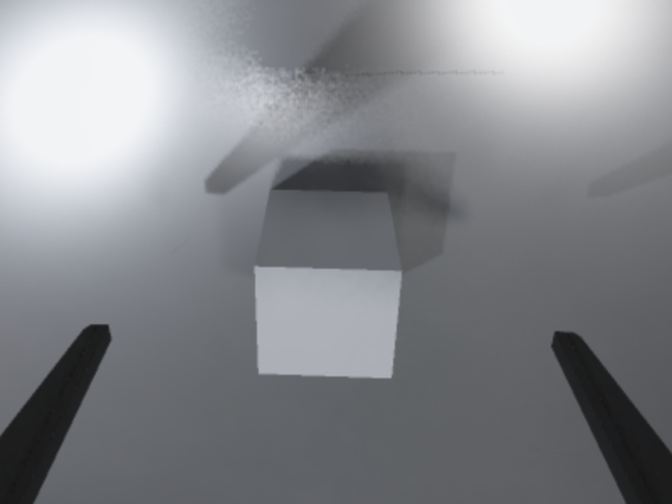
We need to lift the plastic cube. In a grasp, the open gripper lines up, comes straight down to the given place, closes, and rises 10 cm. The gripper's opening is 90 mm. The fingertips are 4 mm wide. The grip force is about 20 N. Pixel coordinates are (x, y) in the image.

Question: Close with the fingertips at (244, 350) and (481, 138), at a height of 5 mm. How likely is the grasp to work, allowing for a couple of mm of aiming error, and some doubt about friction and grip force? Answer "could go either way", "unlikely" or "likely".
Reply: unlikely
